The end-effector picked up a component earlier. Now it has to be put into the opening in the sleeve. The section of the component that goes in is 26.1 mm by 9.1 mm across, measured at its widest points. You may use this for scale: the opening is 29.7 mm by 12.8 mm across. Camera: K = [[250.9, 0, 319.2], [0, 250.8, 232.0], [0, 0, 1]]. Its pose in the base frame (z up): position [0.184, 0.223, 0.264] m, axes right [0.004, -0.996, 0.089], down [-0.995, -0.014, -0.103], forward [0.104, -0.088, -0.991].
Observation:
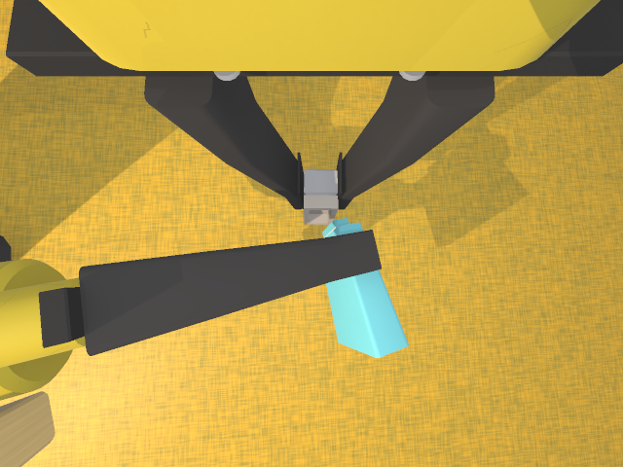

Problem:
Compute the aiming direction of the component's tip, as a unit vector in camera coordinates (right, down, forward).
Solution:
[-0.26, -0.94, 0.21]

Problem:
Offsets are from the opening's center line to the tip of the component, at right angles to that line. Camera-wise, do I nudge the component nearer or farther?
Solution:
nearer

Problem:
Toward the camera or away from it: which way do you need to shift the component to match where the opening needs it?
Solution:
Toward

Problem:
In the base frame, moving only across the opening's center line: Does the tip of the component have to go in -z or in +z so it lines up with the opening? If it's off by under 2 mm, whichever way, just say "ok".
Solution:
+z

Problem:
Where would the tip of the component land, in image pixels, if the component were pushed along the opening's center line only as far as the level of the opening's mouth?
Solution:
[333, 221]

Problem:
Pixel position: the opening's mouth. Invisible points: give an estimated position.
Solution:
[319, 217]

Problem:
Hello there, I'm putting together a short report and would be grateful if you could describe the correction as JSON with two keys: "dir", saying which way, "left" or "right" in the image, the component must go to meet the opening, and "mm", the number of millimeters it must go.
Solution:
{"dir": "left", "mm": 9.1}

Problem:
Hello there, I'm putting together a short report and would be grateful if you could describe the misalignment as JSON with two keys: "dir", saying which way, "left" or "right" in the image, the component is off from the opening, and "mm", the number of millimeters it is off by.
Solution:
{"dir": "right", "mm": 9.1}

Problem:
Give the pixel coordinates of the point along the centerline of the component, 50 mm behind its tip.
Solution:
[356, 301]

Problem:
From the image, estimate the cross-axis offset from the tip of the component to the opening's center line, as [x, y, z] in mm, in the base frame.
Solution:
[1.1, 10.4, 9.9]

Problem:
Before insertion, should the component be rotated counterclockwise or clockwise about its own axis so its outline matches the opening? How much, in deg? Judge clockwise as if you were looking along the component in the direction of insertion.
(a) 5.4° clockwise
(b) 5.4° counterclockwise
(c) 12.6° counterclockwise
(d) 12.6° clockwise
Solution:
c

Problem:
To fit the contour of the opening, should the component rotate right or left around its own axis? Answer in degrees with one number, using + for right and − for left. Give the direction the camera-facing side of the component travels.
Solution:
-12.6

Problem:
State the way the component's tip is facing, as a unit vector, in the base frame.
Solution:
[0.96, 0.25, -0.13]

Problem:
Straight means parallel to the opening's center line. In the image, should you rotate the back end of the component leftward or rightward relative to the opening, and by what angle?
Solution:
Leftward, 14.8°

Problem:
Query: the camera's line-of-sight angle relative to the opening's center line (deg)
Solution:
74.1°

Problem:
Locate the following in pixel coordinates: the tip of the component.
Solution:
[333, 225]

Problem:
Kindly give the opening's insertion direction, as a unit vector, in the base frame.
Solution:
[0.99, 0.00, -0.11]

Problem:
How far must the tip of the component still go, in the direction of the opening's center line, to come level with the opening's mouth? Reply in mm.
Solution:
2.3 mm

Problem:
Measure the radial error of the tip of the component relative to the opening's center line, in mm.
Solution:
14.4 mm
